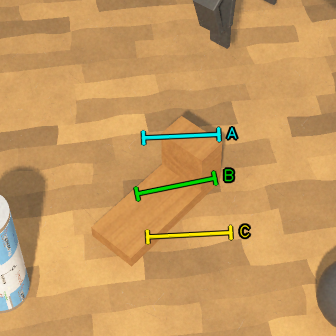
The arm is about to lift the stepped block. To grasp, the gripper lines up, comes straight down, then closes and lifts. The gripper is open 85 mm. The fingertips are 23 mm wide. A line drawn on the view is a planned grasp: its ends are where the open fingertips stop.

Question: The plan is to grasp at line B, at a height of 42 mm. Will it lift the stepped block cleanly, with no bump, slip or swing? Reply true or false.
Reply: false
